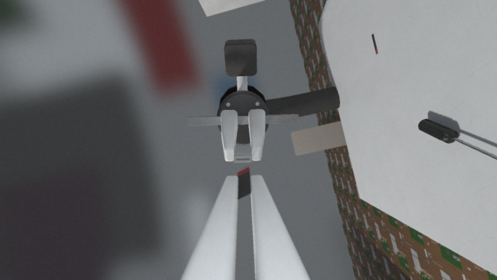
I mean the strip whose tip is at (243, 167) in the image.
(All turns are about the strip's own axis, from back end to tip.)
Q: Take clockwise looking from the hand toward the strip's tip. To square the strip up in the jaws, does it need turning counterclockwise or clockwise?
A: Clockwise
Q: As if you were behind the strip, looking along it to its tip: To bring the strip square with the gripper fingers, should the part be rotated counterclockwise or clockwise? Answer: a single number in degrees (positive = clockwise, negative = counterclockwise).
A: 26
